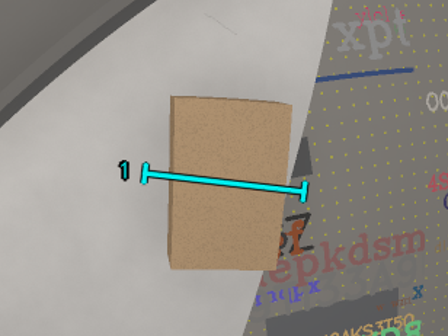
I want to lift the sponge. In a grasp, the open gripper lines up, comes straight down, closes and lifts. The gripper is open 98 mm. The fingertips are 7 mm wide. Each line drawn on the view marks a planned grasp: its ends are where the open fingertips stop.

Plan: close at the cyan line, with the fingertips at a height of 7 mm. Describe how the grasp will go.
It slips out as the fingers close.
